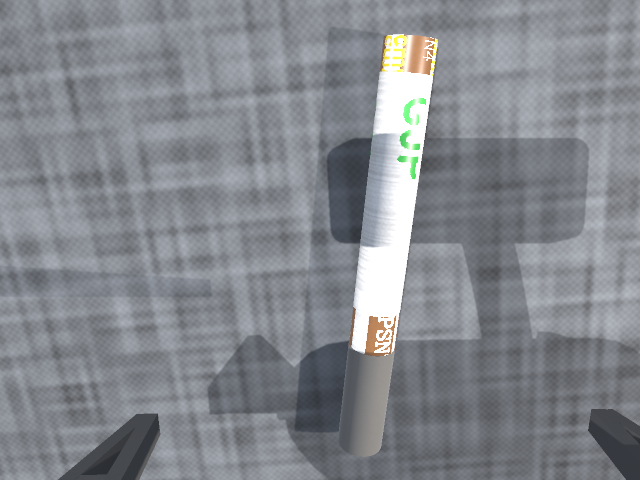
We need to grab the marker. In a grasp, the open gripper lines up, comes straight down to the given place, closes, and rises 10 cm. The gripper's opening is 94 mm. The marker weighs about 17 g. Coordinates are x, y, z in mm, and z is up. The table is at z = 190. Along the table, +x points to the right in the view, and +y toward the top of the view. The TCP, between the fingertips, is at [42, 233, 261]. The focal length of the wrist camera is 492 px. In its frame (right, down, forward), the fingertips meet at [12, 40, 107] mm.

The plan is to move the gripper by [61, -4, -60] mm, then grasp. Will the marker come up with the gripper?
No.
